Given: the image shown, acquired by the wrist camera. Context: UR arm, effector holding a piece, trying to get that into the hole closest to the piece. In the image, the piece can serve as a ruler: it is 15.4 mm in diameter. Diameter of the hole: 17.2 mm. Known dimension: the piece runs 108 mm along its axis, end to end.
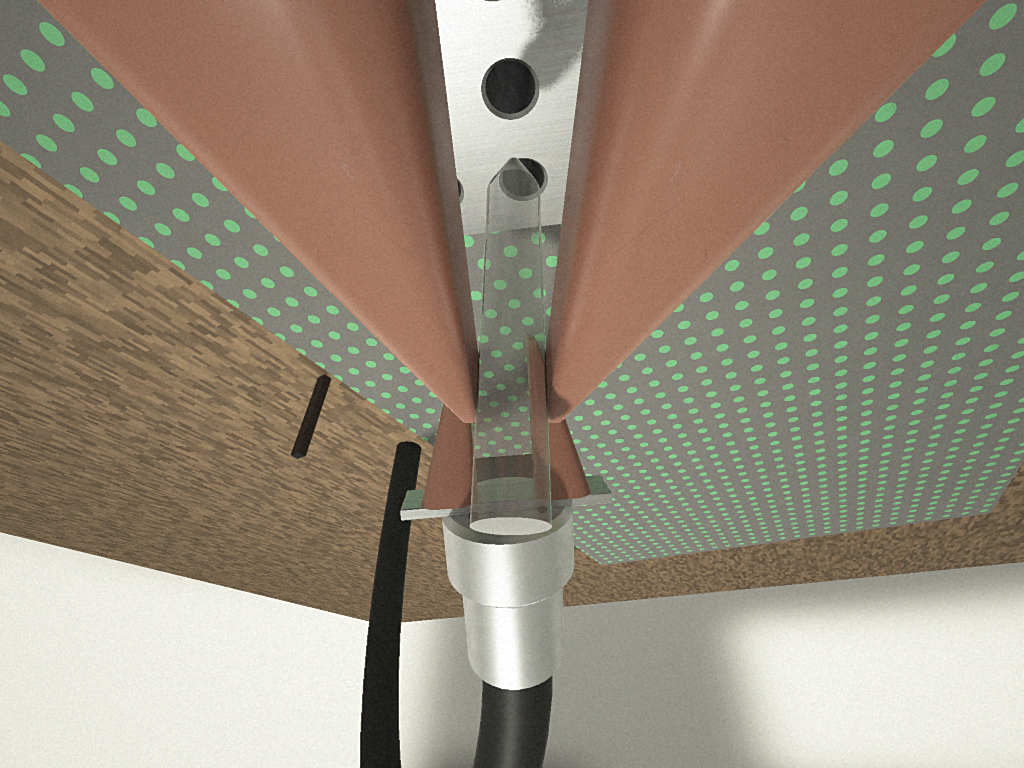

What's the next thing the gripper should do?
Shift the piece 1.1 mm left and 1.9 mm toward the camera. Then guide it straight in.
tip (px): [513, 163]
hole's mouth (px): [510, 90]
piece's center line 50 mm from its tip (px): [512, 289]
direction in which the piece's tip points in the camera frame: [0.01, -0.87, 0.49]
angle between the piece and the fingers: 90 degrees
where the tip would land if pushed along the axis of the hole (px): [513, 96]
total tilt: 0 degrees
